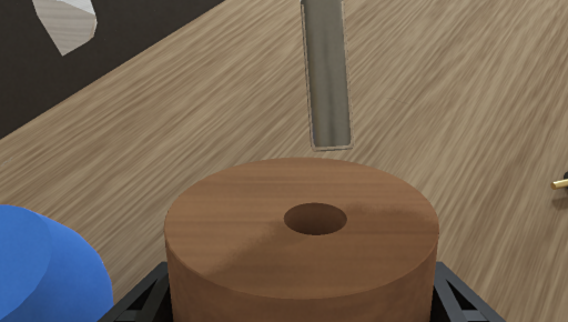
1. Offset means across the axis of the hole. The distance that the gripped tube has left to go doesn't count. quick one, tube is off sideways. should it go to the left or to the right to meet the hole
to the left
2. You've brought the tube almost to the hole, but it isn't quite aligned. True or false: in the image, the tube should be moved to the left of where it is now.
True
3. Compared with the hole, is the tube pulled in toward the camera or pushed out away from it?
Pushed out
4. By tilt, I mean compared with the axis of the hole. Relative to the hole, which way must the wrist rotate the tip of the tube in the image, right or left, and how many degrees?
Left, 5 degrees
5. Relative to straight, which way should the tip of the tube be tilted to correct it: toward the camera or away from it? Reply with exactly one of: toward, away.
away
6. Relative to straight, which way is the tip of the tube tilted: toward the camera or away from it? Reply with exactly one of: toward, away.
toward
